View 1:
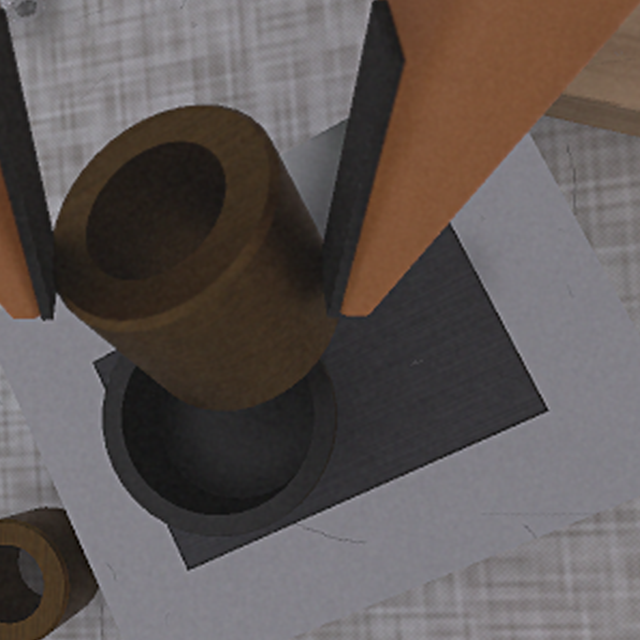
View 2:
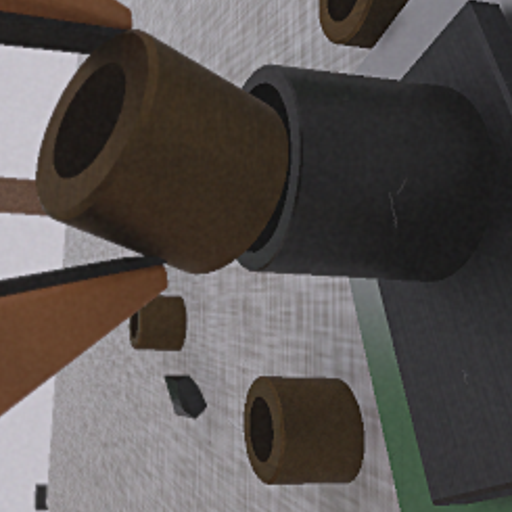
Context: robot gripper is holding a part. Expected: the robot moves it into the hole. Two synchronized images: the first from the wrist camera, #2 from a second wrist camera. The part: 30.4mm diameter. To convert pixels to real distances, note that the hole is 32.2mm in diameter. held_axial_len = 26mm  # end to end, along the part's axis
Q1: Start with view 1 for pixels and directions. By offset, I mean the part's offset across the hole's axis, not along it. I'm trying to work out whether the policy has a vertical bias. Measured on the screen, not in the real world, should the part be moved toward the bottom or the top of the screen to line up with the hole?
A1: Bottom

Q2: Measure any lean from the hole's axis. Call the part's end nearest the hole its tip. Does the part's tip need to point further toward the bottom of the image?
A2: No

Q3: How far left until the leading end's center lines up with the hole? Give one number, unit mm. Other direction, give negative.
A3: 5.5

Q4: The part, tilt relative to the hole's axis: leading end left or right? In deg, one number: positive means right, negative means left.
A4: 15

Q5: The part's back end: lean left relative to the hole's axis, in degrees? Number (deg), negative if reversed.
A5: 15
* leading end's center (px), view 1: [238, 313]
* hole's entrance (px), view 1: [214, 417]
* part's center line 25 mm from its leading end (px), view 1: [156, 213]
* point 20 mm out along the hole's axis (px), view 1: [191, 416]
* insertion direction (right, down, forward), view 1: [0.23, 0.00, 0.97]
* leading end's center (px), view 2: [218, 184]
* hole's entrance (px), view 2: [254, 167]
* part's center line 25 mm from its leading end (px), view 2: [93, 122]
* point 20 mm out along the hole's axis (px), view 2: [152, 157]
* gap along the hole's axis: 12.3 mm
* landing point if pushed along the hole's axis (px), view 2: [287, 190]
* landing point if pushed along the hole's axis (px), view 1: [248, 324]

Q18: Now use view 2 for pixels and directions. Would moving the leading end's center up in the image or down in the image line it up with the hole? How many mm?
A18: up, 3.6 mm

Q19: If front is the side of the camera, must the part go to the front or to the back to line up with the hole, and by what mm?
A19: To the back, 15.6 mm.
